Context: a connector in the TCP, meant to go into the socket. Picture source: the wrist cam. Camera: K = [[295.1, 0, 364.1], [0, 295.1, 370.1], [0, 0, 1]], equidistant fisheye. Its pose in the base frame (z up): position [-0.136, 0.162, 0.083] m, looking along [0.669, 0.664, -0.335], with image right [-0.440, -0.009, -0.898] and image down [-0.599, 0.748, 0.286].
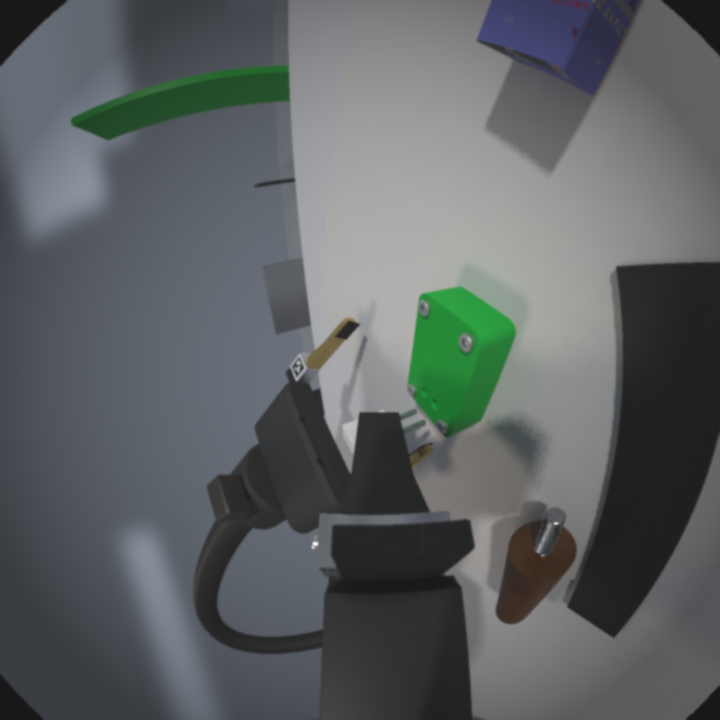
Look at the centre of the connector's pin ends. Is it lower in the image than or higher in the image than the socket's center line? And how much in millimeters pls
Lower, 6.0 mm

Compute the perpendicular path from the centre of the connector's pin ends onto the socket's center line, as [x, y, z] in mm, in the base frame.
[-2.8, -15.2, 0.0]

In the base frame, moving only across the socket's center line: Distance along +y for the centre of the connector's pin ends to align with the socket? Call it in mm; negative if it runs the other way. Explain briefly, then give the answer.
Move down in the image ≈ -6.0 mm, along [-0.84, 0.55, 0.00]
Move farther from the camera ≈ -14.2 mm, along [0.55, 0.84, 0.00]
y: -6.0 × 0.55 + -14.2 × 0.84 = -15.2 mm
So: -15.2

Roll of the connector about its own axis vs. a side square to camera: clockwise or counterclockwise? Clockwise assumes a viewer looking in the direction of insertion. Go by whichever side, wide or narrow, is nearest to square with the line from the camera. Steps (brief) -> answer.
Across its tip, its midline runs from [413, 409] to [426, 424]
Square to the camera, that would run from [415, 406] to [424, 427]
So it's rolled about 33° counterclockwise
So: Counterclockwise

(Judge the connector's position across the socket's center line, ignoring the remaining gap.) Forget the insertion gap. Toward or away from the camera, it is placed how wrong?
Too far away from the camera

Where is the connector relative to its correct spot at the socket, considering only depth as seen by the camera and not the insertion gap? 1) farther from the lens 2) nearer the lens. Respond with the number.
1

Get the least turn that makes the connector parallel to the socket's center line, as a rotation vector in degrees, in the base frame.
[0, 0, 0]

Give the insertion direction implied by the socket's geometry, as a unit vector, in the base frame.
[0.00, 0.00, -1.00]

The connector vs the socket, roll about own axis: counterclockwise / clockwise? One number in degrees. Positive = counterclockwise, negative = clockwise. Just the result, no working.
1
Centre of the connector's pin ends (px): [419, 416]
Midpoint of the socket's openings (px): [429, 398]
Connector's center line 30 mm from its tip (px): [363, 439]
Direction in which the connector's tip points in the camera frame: [0.90, -0.29, 0.33]

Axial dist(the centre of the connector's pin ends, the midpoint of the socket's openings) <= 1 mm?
Yes
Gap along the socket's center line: 0.7 mm
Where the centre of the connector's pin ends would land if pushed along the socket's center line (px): [420, 416]
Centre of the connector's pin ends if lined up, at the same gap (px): [428, 399]
